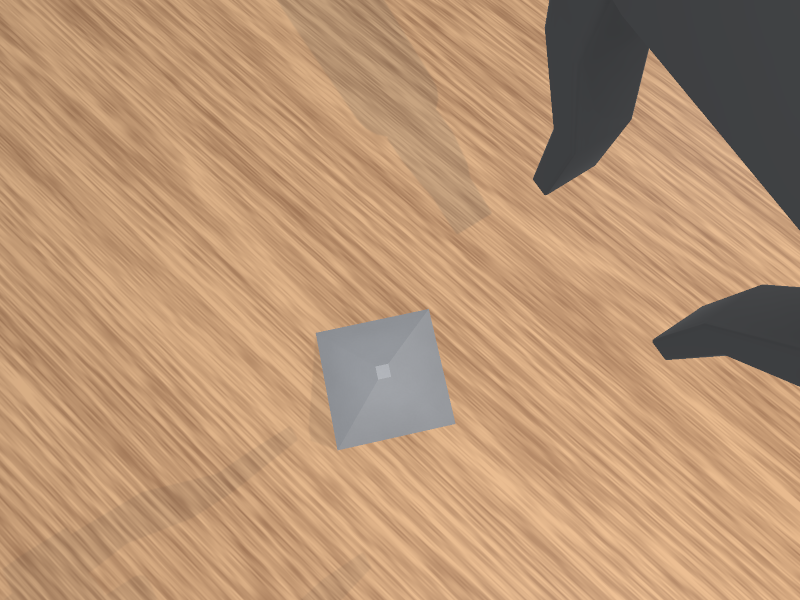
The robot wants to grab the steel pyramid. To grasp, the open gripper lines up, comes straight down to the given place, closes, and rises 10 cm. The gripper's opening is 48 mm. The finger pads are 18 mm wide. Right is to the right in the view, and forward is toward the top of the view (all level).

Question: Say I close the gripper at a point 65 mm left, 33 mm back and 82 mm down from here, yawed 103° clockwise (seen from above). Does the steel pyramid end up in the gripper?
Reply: No

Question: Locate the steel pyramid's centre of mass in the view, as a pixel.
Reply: (384, 376)
